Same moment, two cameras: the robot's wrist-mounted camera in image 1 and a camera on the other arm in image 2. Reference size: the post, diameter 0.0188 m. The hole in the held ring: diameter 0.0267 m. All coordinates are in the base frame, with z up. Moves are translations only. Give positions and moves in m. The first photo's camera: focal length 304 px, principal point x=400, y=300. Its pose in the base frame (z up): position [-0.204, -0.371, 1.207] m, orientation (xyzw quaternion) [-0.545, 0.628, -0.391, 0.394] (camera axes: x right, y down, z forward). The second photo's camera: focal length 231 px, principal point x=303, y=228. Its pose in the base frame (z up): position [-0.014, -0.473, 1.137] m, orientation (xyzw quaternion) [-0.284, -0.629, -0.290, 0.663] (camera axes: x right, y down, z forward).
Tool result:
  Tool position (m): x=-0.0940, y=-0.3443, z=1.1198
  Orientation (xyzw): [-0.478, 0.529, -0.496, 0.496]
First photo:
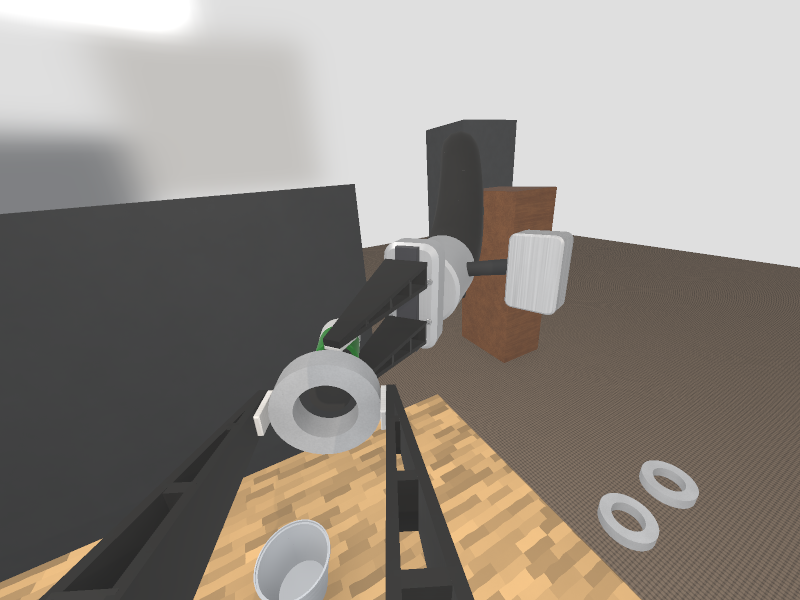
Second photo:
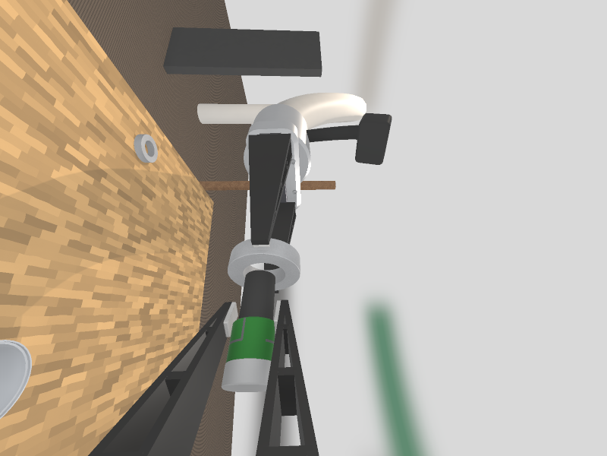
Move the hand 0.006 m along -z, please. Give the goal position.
x=-0.0940, y=-0.3443, z=1.1138
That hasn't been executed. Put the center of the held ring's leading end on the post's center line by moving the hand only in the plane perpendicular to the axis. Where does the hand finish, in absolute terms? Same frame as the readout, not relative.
x=-0.0940, y=-0.3441, z=1.1175
